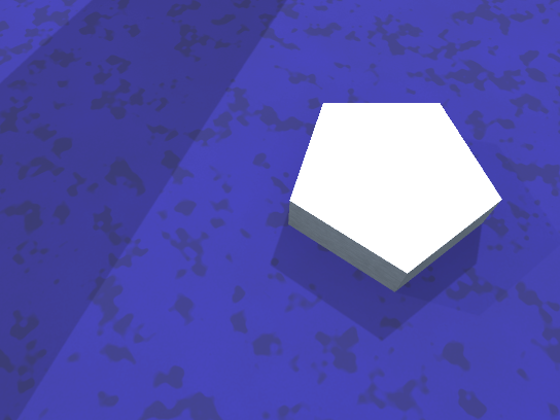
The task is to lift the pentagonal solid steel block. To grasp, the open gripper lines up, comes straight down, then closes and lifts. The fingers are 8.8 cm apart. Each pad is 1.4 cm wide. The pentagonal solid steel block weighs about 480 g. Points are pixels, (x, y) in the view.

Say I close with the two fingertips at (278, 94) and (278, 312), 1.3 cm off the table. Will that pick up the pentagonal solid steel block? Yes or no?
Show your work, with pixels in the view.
Way in: clear.
The fingers overlap it by 0.5 cm from their tips.
They only catch its edge, so the first finger pushes it aside.
Answer: No
